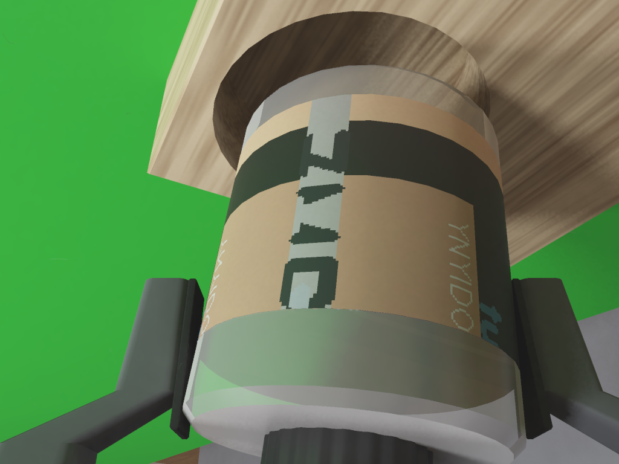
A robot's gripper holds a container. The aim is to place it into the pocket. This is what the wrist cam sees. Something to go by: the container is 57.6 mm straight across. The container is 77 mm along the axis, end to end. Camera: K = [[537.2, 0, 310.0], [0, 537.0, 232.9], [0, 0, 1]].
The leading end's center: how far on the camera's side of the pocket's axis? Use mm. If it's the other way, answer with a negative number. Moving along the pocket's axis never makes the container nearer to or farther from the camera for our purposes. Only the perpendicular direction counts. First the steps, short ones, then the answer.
Leading end at (367, 156), pocket at (349, 132)
Gap along the axis ≈ 4.4 mm
Pushed straight in, it lands at (366, 142)
Its miss has a component of 12.0 px away from the camera
Scale that way ≈ 2.94 px/mm
Offset = 12.0 / 2.94 = 4.1 mm
So: -4.1
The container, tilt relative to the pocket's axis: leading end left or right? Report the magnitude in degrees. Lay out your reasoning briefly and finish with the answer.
Leading end at (367, 156)
50 mm back along its center line: (353, 364)
If it were straight, that would be at (383, 363)
The difference has a component of 30.5 px left
At about 5.45 px/mm, that's 30.5 / 5.45 = 5.6 mm
Its back end leans asin(5.6 / 50) = 6° that way, so its leading end points right
So: right, 6 degrees
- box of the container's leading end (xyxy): [254, 66, 487, 219]
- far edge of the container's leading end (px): (370, 219)
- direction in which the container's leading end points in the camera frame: [0.11, -0.85, 0.52]
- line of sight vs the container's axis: 50 degrees
